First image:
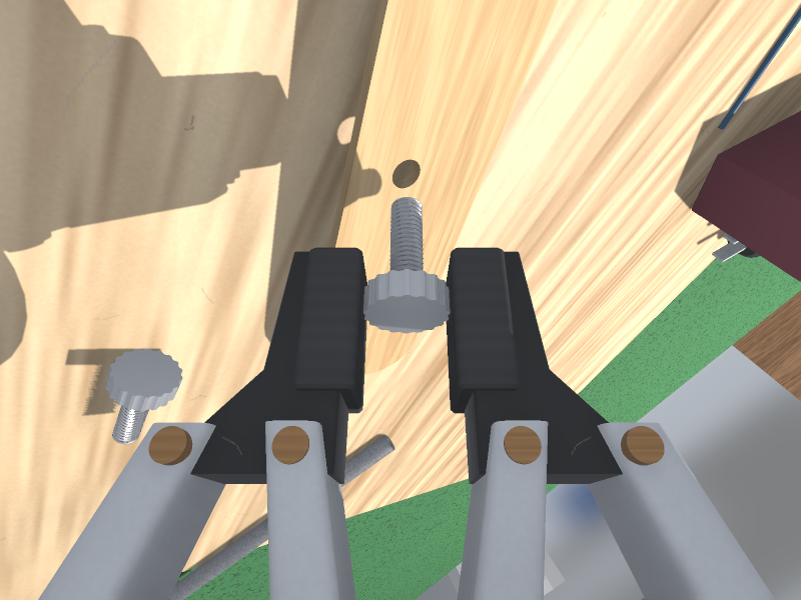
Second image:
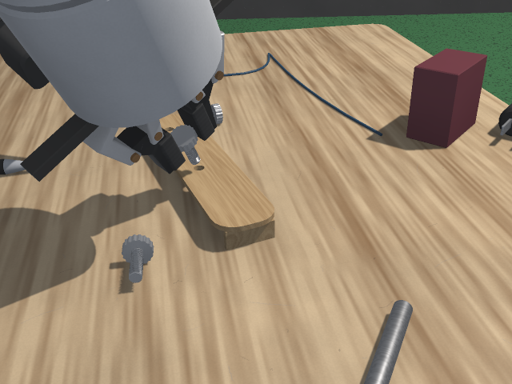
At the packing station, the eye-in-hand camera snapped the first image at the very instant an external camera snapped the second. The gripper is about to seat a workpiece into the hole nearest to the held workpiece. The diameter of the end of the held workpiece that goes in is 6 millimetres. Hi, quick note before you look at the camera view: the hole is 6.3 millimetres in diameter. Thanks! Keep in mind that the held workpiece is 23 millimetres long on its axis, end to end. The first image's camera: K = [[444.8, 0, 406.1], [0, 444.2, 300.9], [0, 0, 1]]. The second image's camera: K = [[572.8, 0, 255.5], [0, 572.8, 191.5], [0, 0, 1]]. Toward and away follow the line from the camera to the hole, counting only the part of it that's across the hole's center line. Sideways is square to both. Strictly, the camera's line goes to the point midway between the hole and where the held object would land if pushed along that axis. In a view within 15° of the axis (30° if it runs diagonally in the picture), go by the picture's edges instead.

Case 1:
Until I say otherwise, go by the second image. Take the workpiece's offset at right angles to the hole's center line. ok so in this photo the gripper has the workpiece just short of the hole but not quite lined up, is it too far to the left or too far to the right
too far to the left
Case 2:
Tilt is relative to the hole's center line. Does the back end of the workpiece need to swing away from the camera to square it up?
Yes
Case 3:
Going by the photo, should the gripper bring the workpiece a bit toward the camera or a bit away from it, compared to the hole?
A bit away from the camera, 3.7 mm.
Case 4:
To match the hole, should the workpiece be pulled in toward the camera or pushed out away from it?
Pushed out
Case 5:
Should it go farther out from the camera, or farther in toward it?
Farther out from the camera, 3.7 mm.
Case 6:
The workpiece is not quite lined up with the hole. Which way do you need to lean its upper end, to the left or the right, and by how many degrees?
To the right, 14°
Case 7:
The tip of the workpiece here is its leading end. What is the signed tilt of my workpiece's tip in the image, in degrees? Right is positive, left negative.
14°
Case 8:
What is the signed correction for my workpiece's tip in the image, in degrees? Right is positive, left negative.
-14°
